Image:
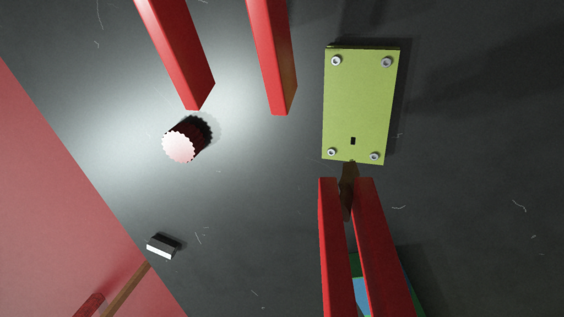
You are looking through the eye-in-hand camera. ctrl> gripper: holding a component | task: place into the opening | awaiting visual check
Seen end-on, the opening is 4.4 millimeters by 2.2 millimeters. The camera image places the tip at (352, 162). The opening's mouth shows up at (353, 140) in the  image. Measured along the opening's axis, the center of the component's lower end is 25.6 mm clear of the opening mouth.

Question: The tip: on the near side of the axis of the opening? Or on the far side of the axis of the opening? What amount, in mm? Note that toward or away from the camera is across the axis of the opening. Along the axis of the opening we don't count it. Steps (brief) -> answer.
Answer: Tip at (352, 162), opening at (353, 140)
Gap along the axis ≈ 25.6 mm
Pushed straight in, it lands at (356, 138)
Its miss has a component of 3.2 px to the near side
Scale that way ≈ 1.63 px/mm
Offset = 3.2 / 1.63 = 2.0 mm
Final answer: 2.0 mm to the near side
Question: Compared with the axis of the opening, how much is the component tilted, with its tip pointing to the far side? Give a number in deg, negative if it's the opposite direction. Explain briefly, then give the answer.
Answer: If it were straight, the component would be seen about 32° from end-on
It's seen about 32° from end-on
Its tail end leans 32 - 32 = 0°
Final answer: 0
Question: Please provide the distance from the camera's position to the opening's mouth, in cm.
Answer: 18.3 cm
